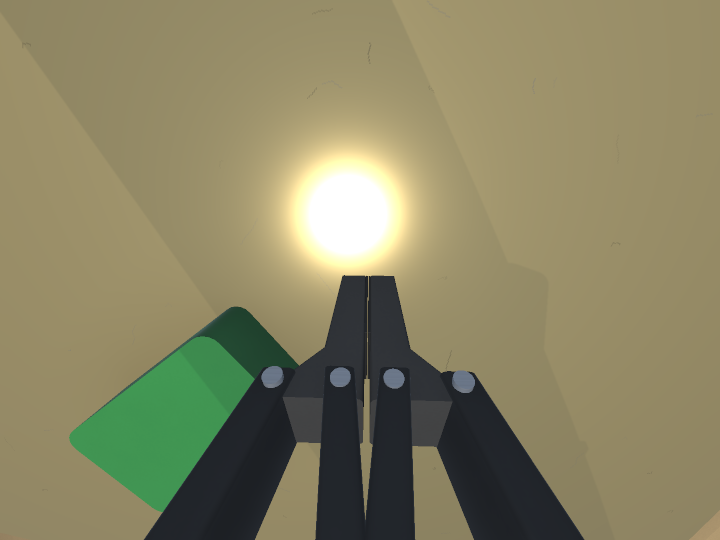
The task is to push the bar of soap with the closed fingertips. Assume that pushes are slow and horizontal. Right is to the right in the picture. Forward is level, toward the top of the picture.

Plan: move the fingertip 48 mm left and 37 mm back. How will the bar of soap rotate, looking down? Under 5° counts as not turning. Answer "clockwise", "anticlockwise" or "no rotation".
no rotation
